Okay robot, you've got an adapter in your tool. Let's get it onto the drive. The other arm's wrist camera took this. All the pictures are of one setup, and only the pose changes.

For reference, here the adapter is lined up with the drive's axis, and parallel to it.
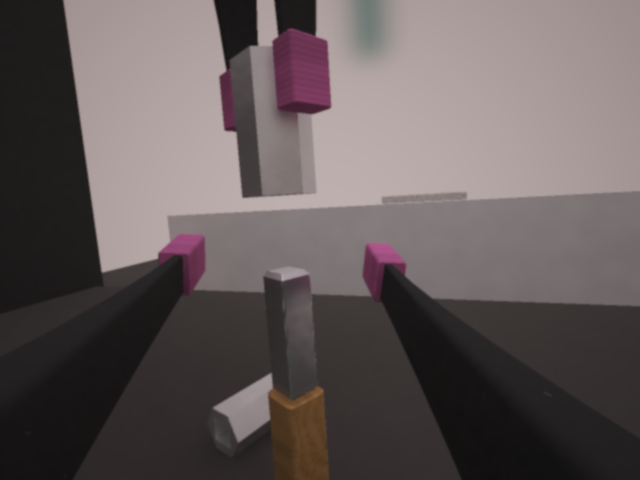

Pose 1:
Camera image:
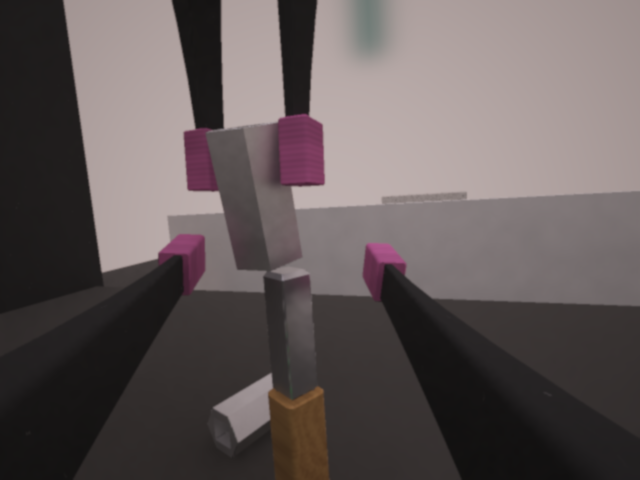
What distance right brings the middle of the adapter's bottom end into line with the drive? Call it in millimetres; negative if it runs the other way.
6

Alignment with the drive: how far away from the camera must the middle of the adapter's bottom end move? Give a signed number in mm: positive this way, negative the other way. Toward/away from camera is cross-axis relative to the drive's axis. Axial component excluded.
-1
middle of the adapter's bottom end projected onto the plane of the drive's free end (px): [270, 270]

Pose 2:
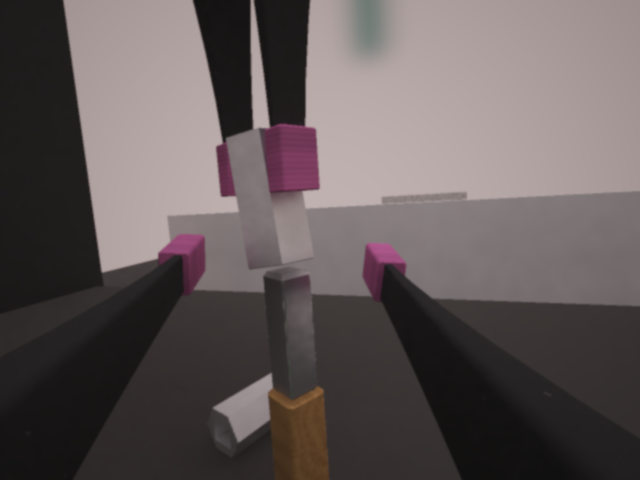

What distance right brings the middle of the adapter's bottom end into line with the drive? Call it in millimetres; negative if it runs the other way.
1

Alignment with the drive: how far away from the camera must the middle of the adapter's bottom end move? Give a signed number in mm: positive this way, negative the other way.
-1
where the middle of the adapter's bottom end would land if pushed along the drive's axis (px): [281, 269]
